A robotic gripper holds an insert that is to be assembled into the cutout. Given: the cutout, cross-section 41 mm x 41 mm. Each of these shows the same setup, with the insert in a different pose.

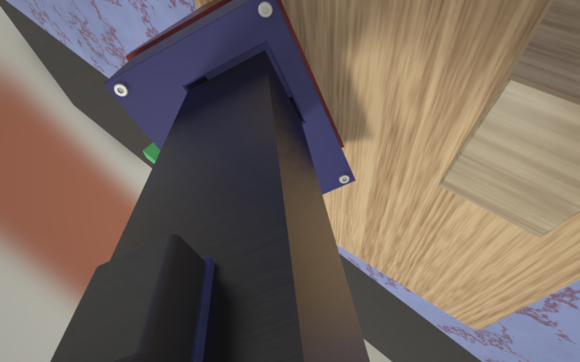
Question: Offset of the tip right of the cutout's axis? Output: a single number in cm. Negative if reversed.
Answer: 0.0
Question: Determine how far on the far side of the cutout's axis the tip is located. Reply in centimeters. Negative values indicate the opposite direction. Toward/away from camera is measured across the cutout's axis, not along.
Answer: 0.0
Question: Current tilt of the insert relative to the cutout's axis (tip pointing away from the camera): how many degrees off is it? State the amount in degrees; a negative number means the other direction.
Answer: 0
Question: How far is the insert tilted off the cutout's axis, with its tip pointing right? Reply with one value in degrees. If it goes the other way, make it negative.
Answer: 0
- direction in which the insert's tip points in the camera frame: [-0.09, -0.58, 0.81]

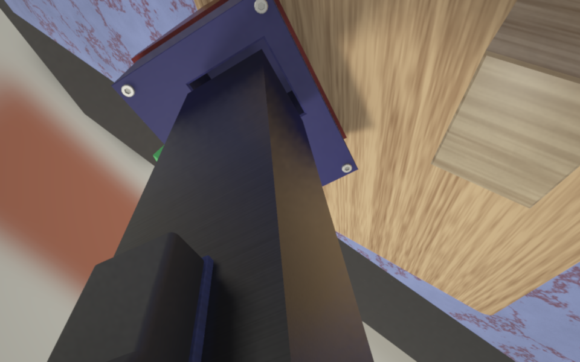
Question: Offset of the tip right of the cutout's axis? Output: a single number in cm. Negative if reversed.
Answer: -0.1
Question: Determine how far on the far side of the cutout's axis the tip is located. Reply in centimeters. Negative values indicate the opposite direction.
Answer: 0.0
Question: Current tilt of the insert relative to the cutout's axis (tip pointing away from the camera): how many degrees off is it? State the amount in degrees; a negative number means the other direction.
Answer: 0
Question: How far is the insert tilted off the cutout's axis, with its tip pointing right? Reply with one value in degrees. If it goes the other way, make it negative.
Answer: 0
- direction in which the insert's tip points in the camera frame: [-0.09, -0.58, 0.81]

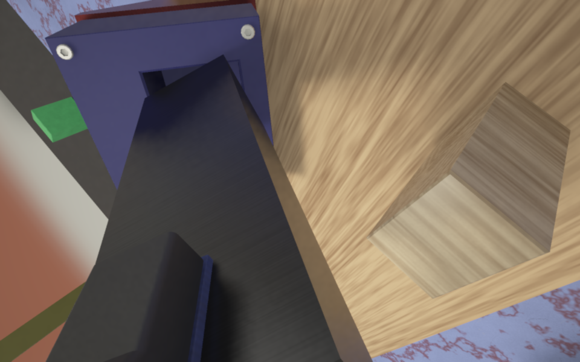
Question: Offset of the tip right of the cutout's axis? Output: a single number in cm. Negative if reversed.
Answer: 0.3
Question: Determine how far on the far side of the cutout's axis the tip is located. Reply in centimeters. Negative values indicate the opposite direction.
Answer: -0.1
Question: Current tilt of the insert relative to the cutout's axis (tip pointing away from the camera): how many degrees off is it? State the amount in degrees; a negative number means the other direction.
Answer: 2
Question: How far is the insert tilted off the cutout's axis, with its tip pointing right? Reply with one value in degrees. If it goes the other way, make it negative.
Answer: -4
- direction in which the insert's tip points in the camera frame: [-0.25, -0.55, 0.80]

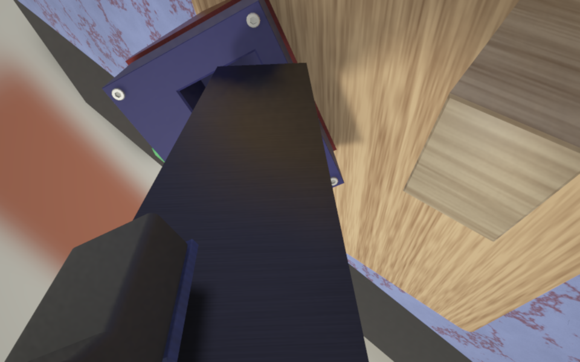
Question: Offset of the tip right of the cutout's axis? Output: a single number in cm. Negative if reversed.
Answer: 1.3
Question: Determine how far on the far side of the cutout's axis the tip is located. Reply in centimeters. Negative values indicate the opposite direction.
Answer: -0.7
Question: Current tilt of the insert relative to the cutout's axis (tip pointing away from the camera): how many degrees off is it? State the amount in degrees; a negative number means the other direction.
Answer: -1
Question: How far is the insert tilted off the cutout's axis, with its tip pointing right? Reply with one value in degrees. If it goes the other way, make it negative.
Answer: 3
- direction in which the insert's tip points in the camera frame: [-0.02, -0.58, 0.81]

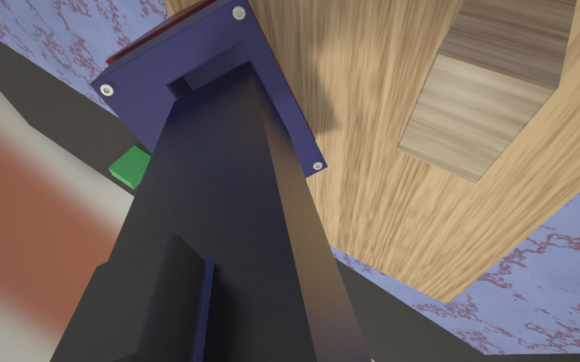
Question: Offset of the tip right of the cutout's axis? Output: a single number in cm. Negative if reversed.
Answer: 0.3
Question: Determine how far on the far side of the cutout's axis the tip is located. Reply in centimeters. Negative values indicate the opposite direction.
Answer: 0.1
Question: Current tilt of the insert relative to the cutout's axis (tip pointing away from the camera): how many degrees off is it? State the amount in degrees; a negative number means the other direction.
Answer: 1
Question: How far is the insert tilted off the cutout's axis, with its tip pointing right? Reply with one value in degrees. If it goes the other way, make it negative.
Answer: 3
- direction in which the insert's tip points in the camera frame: [-0.15, -0.54, 0.83]

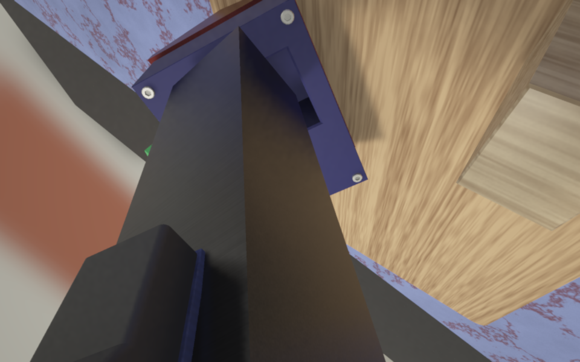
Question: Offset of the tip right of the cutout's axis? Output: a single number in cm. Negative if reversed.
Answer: -1.5
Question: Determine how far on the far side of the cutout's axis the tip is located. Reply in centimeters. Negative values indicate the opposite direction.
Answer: -1.1
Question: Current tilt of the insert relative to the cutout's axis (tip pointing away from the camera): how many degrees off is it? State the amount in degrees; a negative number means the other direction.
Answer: -4
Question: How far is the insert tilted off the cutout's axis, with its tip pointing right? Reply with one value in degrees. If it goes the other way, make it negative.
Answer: -2
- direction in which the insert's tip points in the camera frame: [-0.13, -0.63, 0.76]

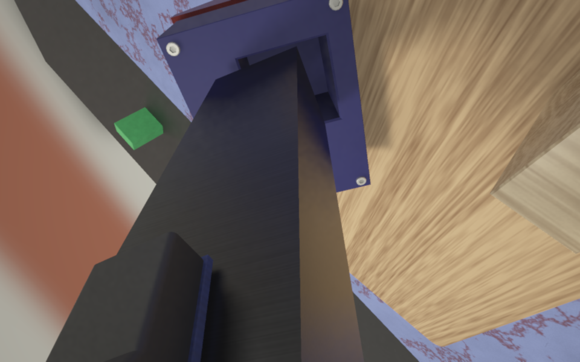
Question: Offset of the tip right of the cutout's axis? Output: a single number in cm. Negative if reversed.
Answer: -1.0
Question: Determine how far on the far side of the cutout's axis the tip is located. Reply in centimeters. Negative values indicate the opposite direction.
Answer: 0.1
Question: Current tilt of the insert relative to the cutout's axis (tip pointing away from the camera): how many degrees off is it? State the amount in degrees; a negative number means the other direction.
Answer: 0
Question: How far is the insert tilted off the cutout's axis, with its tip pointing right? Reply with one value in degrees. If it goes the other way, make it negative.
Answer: 5
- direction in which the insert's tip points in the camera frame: [0.01, -0.60, 0.80]

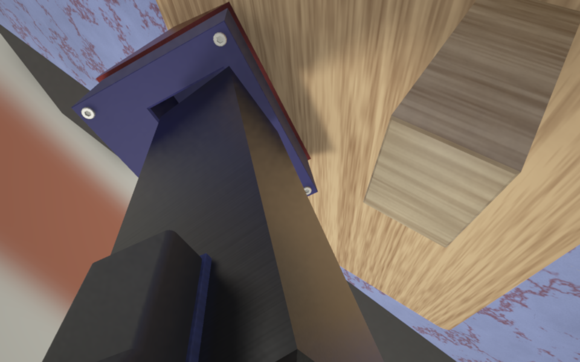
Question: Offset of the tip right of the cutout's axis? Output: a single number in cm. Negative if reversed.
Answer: 0.6
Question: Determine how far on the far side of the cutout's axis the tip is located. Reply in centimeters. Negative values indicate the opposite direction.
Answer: -0.6
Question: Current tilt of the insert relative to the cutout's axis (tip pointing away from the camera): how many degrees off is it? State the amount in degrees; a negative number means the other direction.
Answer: 4
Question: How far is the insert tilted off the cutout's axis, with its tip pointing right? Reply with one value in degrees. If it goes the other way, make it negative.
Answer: -4
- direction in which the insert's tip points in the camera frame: [-0.21, -0.51, 0.84]
